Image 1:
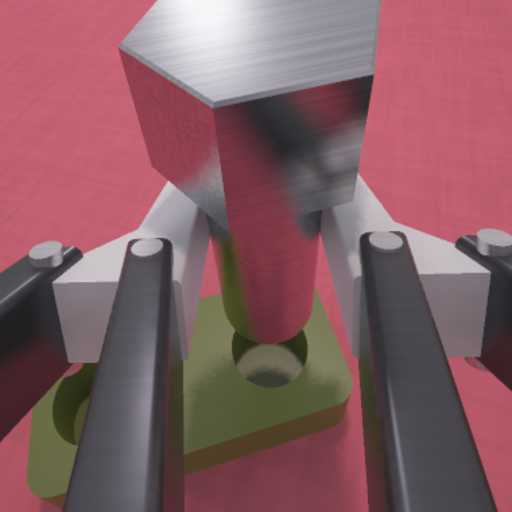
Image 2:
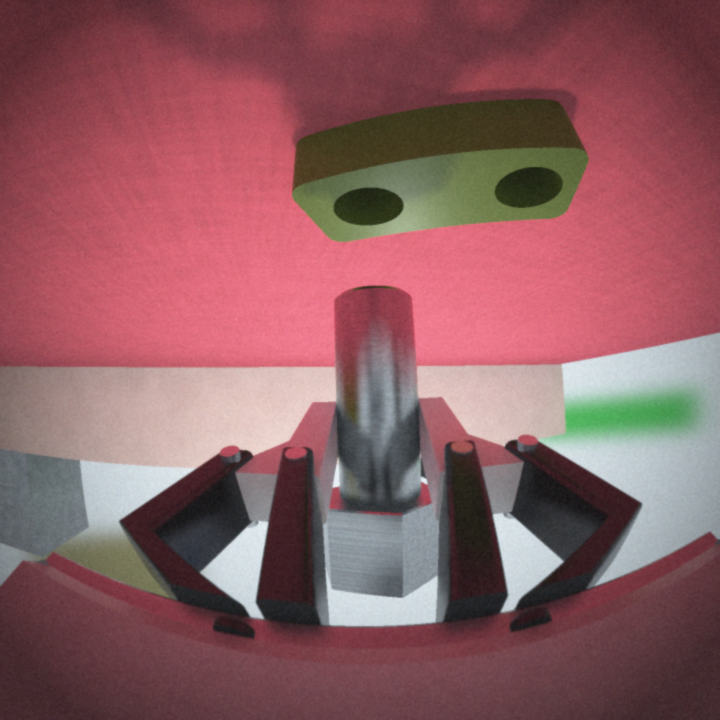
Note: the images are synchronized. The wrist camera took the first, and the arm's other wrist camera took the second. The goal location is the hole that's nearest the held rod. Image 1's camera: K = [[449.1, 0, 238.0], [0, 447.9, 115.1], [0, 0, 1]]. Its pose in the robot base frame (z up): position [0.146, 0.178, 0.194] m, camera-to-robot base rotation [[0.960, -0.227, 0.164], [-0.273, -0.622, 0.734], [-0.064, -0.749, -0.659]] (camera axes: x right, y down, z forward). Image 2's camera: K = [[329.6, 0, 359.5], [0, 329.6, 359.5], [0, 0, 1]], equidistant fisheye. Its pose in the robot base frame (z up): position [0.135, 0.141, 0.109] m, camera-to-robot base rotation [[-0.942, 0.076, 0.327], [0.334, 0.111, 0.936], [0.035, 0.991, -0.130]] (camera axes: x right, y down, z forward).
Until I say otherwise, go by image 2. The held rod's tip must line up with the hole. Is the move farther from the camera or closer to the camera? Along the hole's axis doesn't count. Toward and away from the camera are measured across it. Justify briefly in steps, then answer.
Image 2: tip at [372, 297], hole at [368, 208]
Image 1: tip at [267, 299], hole at [269, 345]
Let g be the gap along the axis, d the offset away from image 2's camera, and s the offset to the right in image 2
s ≈ -0.1 mm
In image 2 it looks 27.2 mm out along the axis: 0.83 g + 0.56 d = 27.2
In image 1 it looks 11.0 mm out along the axis: 0.37 g + 0.93 d + 0.01 s = 11.0
Solving: g = 33.9 mm, d = -1.7 mm
=> Farther
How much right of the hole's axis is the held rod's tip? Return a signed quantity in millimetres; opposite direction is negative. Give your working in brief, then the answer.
Tip at [372, 297], hole at [368, 208]
Gap along the axis ≈ 33.6 mm
Pushed straight in, it lands at [368, 206]
Its miss has a component of 0.4 px left
Scale that way ≈ 2.92 px/mm
Offset = 0.4 / 2.92 = 0.1 mm
=> -0.1
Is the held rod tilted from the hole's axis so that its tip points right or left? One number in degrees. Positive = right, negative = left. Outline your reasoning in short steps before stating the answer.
Tip at [372, 297]
50 mm back along its center line: [379, 463]
If it were straight, that would be at [379, 463]
The difference has a component of 0.0 px right
At about 3.41 px/mm, that's 0.0 / 3.41 = 0.0 mm
Its tail end leans asin(0.0 / 50) = 0° that way
=> 0
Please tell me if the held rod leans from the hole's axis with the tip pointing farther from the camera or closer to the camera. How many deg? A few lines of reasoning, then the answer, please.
Tip at [372, 297]
50 mm back along its center line: [379, 463]
If it were straight, that would be at [379, 463]
The difference has a component of 0.0 px farther from the camera
At about 0.62 px/mm, that's 0.0 / 0.62 = 0.0 mm
Its tail end leans asin(0.0 / 50) = 0° that way
=> 0°
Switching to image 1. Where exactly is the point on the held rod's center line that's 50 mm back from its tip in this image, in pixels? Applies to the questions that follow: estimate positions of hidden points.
[262, 177]
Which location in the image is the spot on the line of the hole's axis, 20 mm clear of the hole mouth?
[268, 317]
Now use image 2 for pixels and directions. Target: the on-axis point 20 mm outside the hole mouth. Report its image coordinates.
[371, 259]
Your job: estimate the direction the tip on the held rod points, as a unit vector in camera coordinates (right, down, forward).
[-0.04, -0.99, 0.13]
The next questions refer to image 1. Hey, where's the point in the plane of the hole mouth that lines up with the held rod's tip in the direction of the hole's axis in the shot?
[270, 349]
